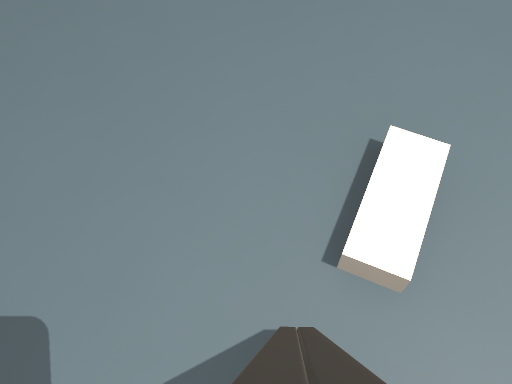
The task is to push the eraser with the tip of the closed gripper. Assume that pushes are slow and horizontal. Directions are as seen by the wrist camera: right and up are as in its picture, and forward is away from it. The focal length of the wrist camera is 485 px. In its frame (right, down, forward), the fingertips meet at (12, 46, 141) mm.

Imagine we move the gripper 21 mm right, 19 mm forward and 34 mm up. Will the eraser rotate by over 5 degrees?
Yes

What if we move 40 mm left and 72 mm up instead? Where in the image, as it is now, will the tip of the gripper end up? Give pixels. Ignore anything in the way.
(156, 101)

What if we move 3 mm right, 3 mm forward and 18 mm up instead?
(304, 286)
